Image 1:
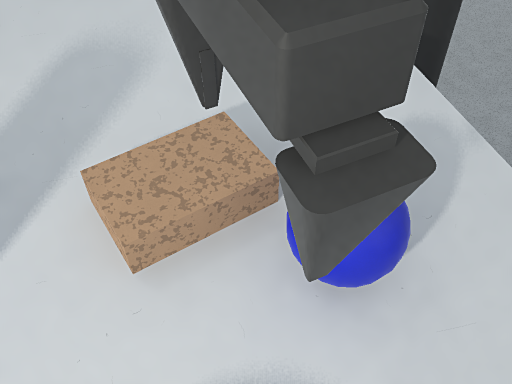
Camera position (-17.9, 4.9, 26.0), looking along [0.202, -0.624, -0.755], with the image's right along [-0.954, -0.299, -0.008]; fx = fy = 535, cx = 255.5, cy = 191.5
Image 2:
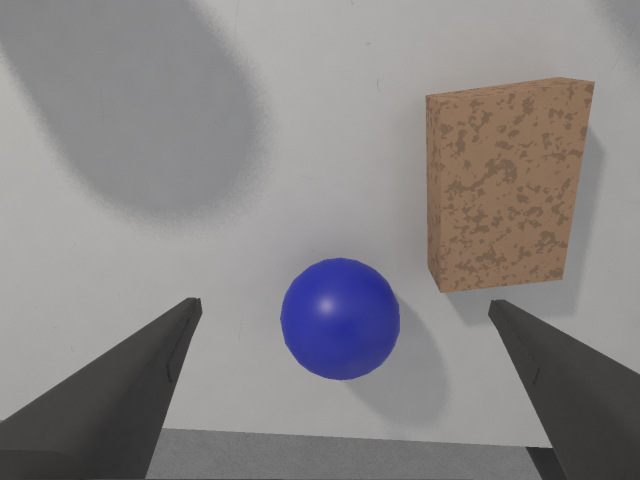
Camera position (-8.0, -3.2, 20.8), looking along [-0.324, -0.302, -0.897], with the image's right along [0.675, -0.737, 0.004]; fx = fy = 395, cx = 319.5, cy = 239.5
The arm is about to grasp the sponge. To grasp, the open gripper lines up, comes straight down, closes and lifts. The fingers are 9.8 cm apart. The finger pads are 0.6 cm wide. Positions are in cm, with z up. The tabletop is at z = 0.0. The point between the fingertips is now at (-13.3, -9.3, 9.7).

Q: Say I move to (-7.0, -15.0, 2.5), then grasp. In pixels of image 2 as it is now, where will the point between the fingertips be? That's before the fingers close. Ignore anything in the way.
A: (506, 206)

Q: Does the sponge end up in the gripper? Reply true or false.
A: true

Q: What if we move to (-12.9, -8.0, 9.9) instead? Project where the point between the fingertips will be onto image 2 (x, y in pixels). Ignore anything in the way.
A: (327, 280)

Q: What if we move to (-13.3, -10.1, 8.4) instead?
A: (358, 296)

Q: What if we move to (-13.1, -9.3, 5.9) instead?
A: (343, 250)

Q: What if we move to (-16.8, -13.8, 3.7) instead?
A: (353, 326)

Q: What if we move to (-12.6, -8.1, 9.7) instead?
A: (332, 274)

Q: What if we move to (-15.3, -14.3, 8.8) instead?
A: (396, 389)

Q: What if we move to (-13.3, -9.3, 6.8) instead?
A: (342, 264)
